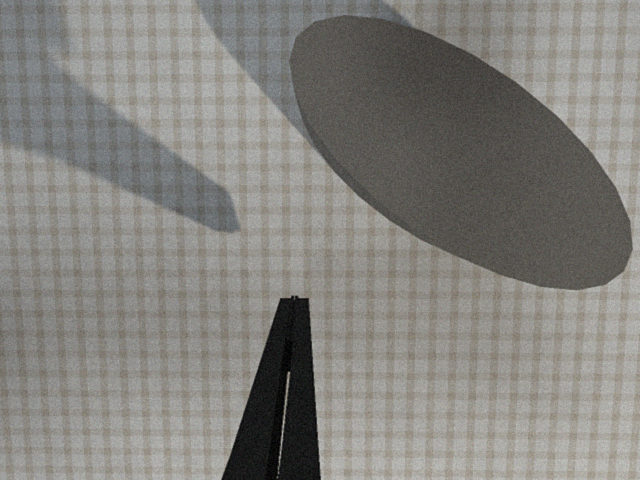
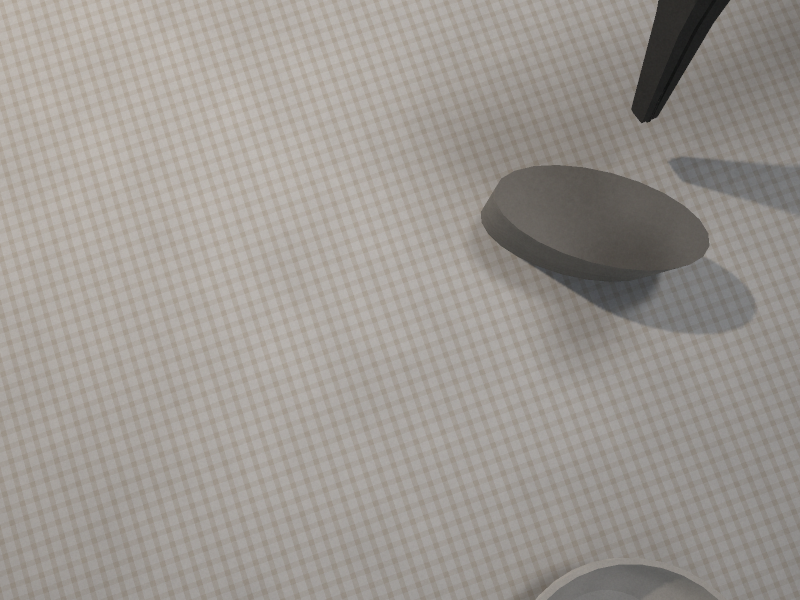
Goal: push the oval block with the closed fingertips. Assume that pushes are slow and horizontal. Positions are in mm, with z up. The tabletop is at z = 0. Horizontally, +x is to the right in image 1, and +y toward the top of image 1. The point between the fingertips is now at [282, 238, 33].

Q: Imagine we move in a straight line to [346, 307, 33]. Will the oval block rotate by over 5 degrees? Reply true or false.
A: true

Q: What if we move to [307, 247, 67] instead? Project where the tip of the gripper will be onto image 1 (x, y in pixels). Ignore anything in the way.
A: [390, 312]

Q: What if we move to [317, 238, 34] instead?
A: [403, 311]

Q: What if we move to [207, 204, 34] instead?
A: [72, 410]
